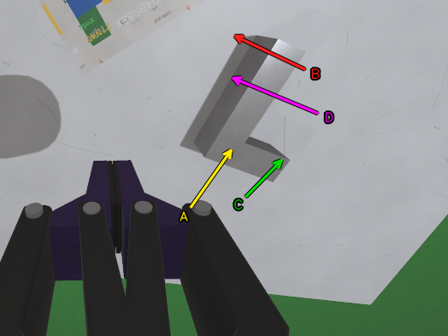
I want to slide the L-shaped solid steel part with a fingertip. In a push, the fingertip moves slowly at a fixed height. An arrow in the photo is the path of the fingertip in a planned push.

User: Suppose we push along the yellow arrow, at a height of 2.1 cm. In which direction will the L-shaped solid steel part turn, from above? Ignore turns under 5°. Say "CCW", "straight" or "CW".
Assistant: straight
